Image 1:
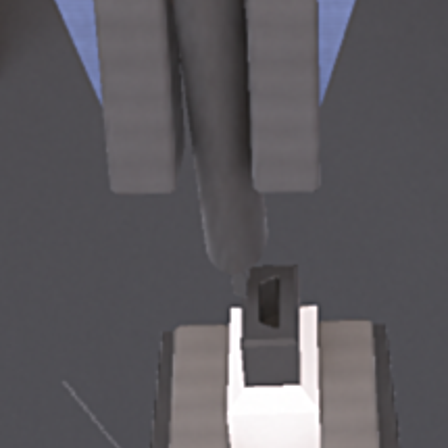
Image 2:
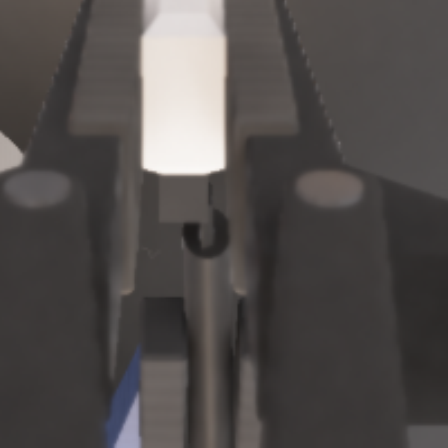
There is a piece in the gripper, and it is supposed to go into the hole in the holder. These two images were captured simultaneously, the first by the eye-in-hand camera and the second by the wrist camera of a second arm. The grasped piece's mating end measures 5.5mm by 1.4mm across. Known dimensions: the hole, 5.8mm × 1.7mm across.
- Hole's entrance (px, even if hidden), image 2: (183, 198)
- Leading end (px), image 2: (206, 193)
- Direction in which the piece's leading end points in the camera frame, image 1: [0.04, 0.78, 0.63]
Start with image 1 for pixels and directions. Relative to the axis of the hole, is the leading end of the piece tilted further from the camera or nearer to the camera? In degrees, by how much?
Nearer, 2.2°
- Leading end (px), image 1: (241, 278)
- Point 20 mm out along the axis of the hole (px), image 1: (257, 135)
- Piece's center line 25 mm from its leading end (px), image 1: (215, 55)
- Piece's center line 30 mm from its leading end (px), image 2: (210, 404)
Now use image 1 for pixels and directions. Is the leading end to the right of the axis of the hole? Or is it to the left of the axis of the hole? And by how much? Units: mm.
Left, 2.3 mm
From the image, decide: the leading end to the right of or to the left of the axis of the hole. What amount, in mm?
Left, 2.3 mm
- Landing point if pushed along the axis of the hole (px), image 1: (242, 284)
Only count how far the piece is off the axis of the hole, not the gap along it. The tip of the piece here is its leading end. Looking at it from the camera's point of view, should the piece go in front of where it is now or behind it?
front
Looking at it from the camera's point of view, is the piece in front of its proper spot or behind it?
behind
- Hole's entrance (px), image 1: (269, 301)
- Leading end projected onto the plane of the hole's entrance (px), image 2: (206, 186)
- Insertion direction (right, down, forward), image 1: [0.02, 0.76, 0.65]
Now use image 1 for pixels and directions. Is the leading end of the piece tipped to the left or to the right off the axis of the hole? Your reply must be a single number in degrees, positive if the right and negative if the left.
1.2
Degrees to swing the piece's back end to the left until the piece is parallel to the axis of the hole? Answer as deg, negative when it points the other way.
-1.2
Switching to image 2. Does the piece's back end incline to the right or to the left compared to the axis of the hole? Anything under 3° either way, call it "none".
none
